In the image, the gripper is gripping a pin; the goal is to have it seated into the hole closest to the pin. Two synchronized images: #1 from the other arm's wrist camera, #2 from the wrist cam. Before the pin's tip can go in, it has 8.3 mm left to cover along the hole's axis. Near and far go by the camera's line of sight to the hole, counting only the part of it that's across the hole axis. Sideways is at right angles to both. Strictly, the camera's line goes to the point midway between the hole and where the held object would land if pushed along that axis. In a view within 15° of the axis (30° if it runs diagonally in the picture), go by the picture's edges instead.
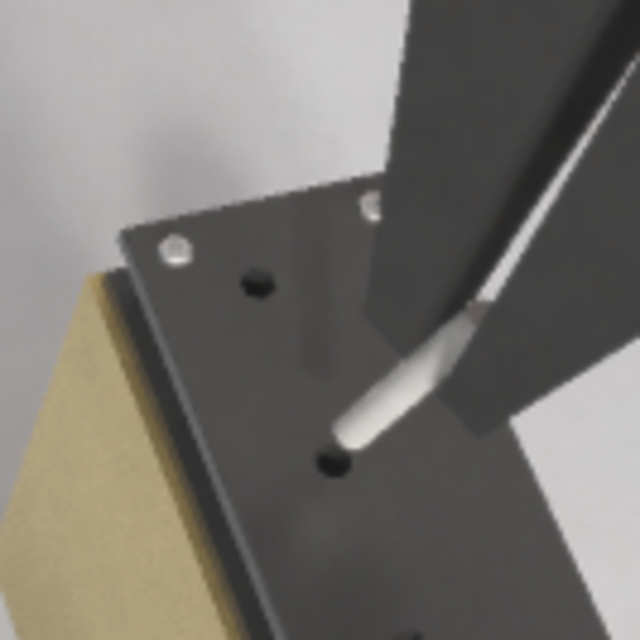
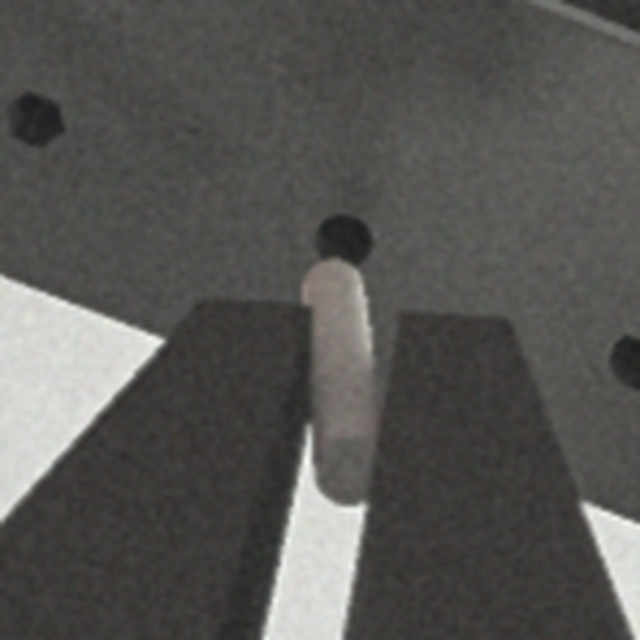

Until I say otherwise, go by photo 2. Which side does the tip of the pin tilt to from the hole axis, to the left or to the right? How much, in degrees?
left, 6°

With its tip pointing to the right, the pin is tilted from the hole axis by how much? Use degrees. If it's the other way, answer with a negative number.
-6

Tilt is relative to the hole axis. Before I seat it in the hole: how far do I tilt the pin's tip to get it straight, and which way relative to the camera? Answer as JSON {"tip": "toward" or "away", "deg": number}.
{"tip": "toward", "deg": 10}

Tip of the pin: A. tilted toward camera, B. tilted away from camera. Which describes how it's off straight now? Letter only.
B
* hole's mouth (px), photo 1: (333, 460)
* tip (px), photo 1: (350, 432)
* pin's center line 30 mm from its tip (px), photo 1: (471, 328)
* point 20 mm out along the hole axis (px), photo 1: (375, 390)
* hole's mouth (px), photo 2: (343, 241)
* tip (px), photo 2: (332, 288)
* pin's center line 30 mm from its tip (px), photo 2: (348, 449)
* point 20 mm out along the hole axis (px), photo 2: (313, 365)
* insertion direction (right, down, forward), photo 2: [0.06, -0.32, 0.95]
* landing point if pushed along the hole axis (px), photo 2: (344, 240)
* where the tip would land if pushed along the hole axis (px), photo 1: (334, 460)
